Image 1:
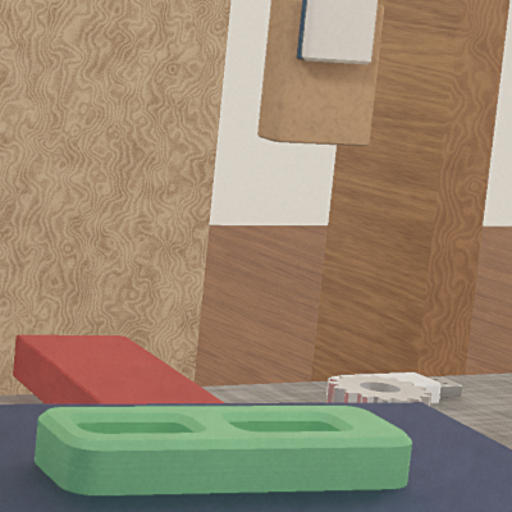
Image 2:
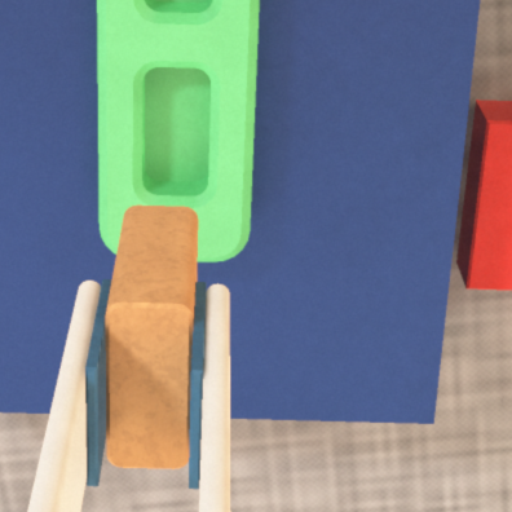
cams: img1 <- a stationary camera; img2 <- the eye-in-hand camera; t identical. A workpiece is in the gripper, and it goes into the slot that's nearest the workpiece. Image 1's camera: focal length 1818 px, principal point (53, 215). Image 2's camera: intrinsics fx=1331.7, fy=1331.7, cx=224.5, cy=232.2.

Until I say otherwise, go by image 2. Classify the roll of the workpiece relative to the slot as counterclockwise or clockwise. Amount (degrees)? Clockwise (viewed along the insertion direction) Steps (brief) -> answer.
Across its leading end, its midline runs from (127, 278) to (193, 280)
Matched to the slot, that would run from (127, 278) to (193, 280)
So it's rolled about 0°
=> 0 degrees

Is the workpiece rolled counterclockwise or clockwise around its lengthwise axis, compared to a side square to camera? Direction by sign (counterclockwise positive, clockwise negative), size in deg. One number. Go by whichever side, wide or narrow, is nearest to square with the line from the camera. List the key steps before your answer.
Across its leading end, its midline runs from (127, 278) to (193, 280)
Square to the camera, that would run from (127, 276) to (193, 283)
So it's rolled about 5° counterclockwise
=> 5

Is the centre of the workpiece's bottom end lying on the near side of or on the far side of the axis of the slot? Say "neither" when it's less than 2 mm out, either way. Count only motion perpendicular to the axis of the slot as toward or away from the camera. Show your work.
Image 2: leading end at (160, 279), slot at (175, 136)
Image 1: leading end at (312, 141), slot at (286, 421)
Let g be the gap along the axis, d the offset away from image 2's camera, and s the offset to the right in image 2
s ≈ -0.1 mm
In image 2 it looks 22.1 mm out along the axis: 0.34 g + 0.94 d = 22.1
In image 1 it looks 65.1 mm out along the axis: 0.97 g + 0.1 d + 0.23 s = 65.1
Solving: g = 67.2 mm, d = -0.8 mm
=> neither
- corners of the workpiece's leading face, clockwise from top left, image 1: (256, 136), (348, 140), (369, 146), (275, 142)
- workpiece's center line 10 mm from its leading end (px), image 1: (317, 98)
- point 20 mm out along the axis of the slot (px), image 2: (172, 172)
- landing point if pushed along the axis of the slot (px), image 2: (175, 131)
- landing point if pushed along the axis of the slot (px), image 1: (283, 421)

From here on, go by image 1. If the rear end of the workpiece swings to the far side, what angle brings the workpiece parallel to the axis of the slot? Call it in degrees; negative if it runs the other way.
0

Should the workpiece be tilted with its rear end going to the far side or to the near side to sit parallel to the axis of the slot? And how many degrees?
0 degrees
